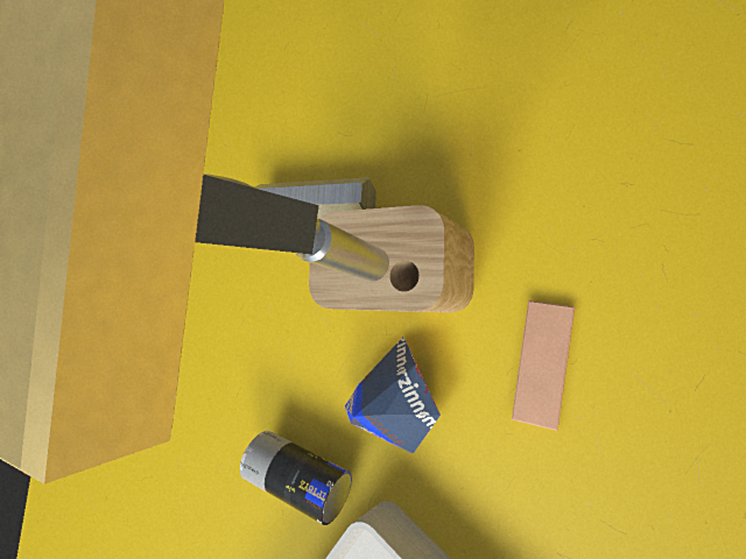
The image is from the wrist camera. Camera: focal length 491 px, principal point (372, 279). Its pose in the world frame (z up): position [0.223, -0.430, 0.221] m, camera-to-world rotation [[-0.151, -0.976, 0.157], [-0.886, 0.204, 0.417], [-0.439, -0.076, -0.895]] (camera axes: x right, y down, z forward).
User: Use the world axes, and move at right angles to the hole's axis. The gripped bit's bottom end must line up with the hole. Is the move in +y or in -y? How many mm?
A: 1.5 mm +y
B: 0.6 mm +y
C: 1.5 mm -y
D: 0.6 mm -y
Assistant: C
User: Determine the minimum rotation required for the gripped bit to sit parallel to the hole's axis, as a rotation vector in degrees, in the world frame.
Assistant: [-2, -3, 0]
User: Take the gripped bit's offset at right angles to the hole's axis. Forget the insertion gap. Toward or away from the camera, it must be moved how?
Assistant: Toward the camera
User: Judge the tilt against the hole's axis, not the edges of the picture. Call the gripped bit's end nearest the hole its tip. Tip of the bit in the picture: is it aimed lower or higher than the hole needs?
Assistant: lower
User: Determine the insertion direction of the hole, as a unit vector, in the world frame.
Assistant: [0.00, 0.00, -1.00]
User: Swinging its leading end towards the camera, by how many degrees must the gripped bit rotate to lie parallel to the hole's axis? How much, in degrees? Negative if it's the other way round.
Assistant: 0.9
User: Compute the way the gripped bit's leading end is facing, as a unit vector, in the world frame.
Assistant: [-0.05, 0.04, -1.00]
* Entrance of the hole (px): (404, 275)
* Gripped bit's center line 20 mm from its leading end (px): (348, 254)
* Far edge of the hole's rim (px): (390, 272)
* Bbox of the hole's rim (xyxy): [389, 260, 419, 291]
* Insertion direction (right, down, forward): [0.44, 0.08, 0.90]
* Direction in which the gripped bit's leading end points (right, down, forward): [0.41, 0.13, 0.90]
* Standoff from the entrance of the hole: 22.8 mm
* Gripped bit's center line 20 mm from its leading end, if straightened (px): (346, 258)
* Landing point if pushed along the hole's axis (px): (399, 270)
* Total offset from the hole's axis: 2.9 mm
